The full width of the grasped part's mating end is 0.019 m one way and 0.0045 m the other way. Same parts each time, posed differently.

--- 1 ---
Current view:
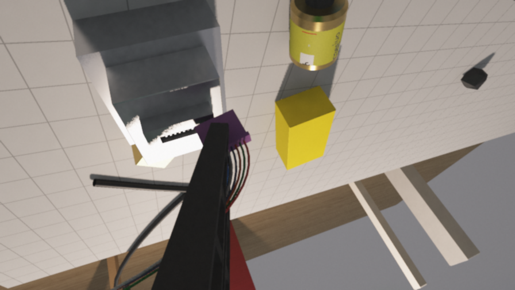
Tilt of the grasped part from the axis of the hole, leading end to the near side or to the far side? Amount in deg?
3.2° to the far side

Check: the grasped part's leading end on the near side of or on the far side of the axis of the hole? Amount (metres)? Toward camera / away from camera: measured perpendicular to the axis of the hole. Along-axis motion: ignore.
0.0034 m to the near side

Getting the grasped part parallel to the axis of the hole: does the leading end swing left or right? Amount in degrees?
4.0° right

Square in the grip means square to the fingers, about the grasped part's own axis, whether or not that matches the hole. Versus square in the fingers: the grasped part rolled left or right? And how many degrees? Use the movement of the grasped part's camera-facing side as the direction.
8.4° left

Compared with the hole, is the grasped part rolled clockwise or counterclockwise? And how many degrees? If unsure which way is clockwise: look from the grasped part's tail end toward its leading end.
8.4° counterclockwise
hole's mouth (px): (182, 134)
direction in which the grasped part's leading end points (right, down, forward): [-0.43, -0.74, 0.52]

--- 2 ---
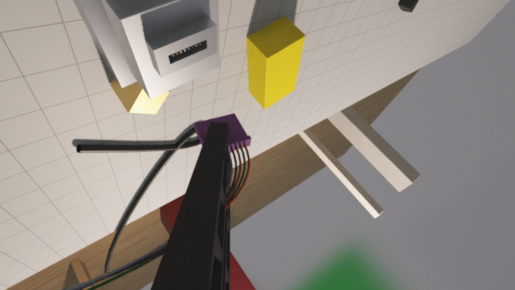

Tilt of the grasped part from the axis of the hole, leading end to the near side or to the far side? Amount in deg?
11.9° to the far side

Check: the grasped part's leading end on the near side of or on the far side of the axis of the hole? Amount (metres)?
0.0096 m to the far side

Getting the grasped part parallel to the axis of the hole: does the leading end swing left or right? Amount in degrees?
7.5° left

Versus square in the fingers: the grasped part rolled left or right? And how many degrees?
7.3° right

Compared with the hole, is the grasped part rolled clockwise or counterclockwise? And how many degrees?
7.3° clockwise
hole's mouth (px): (188, 51)
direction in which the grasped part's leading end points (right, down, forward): [-0.43, -0.74, 0.52]

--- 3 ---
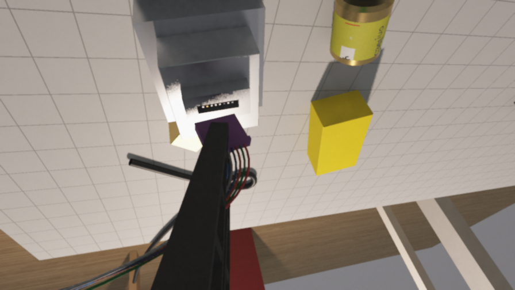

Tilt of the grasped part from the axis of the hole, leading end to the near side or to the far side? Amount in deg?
1.4° to the near side

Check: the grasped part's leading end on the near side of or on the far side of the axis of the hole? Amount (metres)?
0.0000 m

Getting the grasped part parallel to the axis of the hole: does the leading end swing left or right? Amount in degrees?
12.2° right

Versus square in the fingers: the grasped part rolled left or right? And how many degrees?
7.8° right

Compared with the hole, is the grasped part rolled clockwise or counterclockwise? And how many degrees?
7.9° clockwise
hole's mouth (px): (218, 106)
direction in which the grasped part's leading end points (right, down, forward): [-0.43, -0.74, 0.52]
